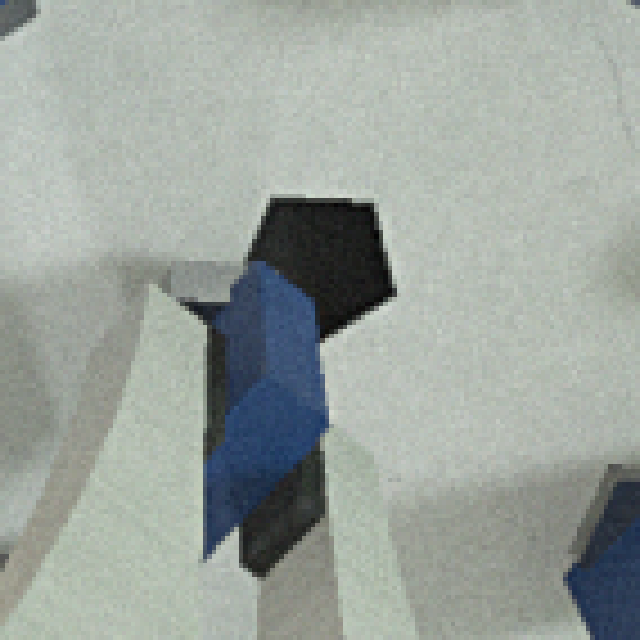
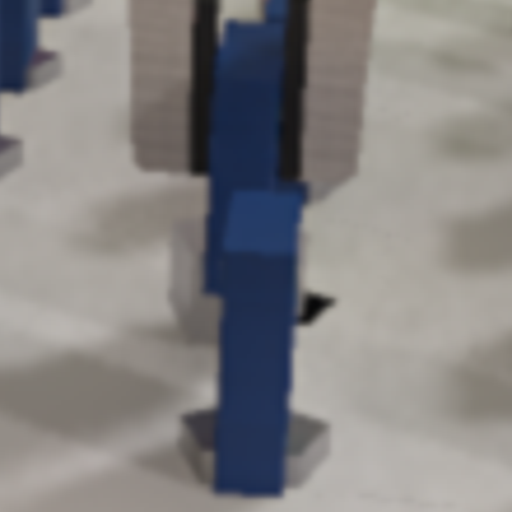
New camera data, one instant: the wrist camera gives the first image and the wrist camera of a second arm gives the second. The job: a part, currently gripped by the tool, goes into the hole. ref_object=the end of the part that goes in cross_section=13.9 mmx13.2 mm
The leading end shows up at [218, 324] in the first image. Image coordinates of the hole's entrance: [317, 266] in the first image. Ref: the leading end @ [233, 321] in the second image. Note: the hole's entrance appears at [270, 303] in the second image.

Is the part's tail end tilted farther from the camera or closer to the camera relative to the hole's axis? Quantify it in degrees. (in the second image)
5° closer

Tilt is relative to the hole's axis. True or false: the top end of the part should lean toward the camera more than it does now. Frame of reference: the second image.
False

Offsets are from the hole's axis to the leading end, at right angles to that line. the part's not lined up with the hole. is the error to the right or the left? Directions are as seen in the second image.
to the left

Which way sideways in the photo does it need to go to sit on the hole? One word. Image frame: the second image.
right

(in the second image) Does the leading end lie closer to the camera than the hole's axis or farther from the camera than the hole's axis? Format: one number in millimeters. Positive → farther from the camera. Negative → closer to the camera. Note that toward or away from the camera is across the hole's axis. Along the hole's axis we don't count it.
-8.9
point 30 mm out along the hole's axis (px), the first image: [356, 387]
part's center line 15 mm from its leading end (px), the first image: [220, 398]
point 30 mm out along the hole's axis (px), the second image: [284, 23]
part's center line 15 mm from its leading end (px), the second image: [242, 184]
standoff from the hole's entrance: 1.1 mm
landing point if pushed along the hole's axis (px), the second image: [233, 331]
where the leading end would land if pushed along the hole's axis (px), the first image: [218, 320]

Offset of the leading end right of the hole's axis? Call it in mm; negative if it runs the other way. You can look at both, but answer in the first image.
-9.3

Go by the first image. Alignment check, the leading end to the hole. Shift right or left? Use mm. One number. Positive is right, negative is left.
9.3
